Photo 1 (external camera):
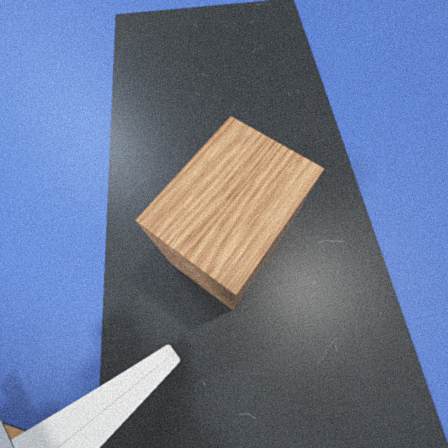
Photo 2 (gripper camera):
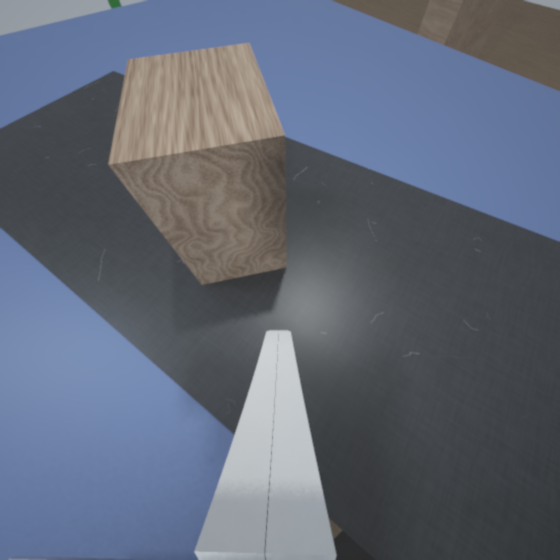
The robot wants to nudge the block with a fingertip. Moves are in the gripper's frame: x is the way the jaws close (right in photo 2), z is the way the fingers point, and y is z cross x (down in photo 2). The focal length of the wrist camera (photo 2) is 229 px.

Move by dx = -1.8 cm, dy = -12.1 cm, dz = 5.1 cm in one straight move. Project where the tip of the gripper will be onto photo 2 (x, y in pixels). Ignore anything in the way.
[241, 86]

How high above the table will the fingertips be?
7.9 cm

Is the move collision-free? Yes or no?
No
